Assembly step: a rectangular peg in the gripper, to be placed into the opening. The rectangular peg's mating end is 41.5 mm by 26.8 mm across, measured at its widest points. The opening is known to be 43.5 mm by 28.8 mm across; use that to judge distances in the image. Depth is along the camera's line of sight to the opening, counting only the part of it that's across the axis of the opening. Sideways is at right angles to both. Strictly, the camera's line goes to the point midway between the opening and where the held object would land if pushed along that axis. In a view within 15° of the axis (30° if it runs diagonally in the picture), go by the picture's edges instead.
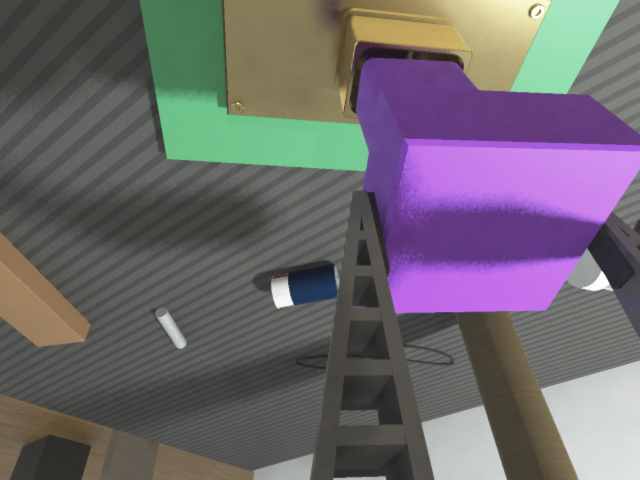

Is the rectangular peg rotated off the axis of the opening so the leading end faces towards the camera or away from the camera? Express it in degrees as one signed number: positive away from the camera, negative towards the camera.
3
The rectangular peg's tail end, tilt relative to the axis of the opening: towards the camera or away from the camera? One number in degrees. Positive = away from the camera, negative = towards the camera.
-3
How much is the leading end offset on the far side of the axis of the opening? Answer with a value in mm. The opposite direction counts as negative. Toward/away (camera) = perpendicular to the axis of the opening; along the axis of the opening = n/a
1.6
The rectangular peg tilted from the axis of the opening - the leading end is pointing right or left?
Left
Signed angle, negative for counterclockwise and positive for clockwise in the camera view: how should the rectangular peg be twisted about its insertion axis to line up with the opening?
2°
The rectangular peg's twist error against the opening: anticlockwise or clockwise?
The twist error is anticlockwise.
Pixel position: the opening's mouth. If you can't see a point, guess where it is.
(405, 86)
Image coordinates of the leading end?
(406, 91)
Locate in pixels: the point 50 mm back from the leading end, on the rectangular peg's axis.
(440, 152)
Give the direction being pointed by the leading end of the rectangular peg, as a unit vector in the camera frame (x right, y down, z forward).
[-0.08, -0.67, 0.74]
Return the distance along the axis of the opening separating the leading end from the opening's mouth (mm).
1.6 mm
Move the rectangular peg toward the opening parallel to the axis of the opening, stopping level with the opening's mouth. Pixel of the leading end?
(405, 89)
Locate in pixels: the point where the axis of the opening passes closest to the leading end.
(405, 88)
